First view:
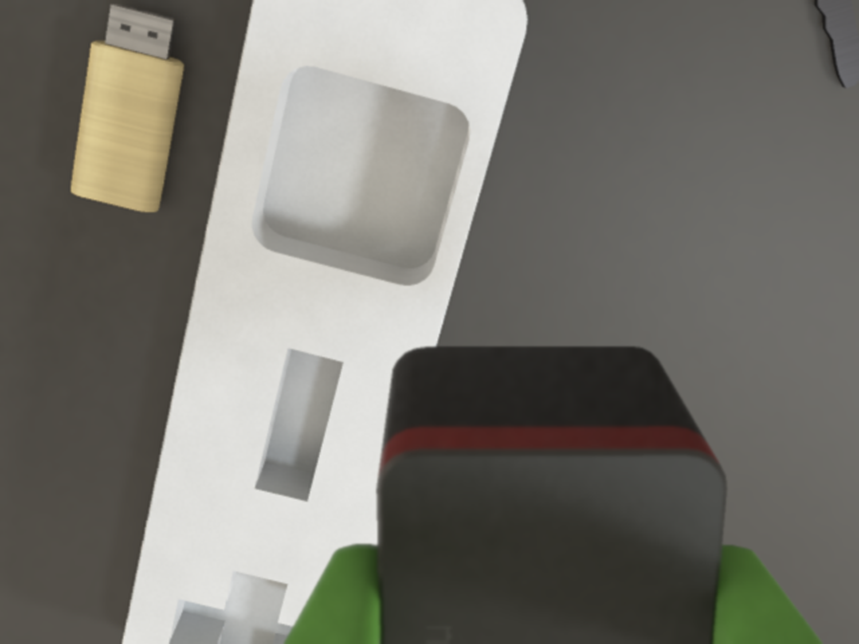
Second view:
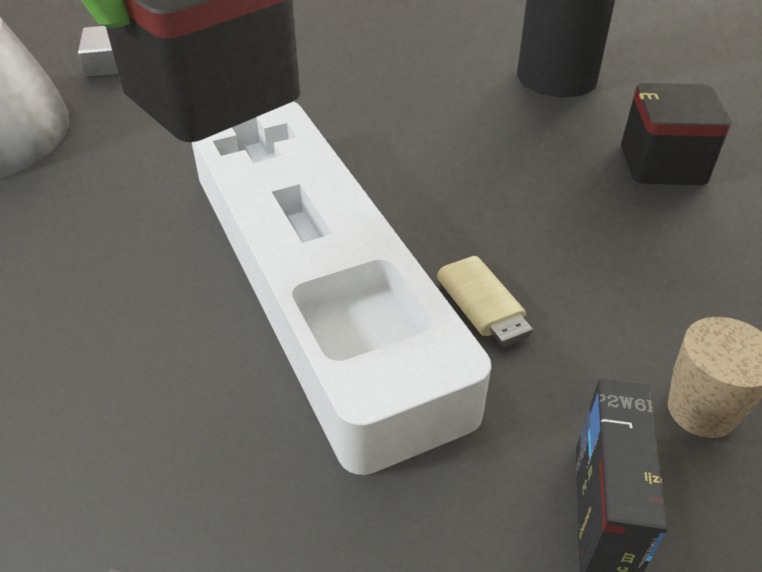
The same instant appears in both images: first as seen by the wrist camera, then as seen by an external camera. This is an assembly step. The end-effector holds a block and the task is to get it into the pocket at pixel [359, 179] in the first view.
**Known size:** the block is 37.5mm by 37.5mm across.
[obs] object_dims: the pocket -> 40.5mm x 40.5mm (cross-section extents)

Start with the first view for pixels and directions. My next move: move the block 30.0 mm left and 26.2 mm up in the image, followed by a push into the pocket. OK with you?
Not yet. Roll the block 15 deg clockwise, as seen from its back end. Then make that move, and push it straight in.
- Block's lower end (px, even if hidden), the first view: (524, 469)
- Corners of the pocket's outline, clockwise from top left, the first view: (286, 58), (477, 111), (427, 292), (246, 244)
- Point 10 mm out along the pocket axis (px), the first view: (355, 188)
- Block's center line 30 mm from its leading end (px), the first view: (544, 584)
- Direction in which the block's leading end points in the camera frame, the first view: [0.01, -0.30, 0.95]
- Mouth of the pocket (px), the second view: (360, 306)
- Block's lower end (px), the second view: (211, 93)
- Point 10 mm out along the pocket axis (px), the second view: (360, 286)
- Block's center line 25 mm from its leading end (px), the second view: (196, 4)
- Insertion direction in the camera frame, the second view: [0.00, 0.72, 0.69]
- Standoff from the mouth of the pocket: 83.5 mm
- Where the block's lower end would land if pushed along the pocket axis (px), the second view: (248, 305)
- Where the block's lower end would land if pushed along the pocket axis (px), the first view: (498, 298)
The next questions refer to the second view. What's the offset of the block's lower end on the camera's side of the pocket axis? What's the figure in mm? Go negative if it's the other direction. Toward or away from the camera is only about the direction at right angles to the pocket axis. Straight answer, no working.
-6.3
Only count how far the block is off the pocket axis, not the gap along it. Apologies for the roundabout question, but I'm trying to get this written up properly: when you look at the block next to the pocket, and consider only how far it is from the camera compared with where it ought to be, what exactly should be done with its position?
Move it closer to the camera
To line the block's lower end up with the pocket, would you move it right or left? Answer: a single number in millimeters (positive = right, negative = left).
39.3
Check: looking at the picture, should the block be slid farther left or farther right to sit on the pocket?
Farther right
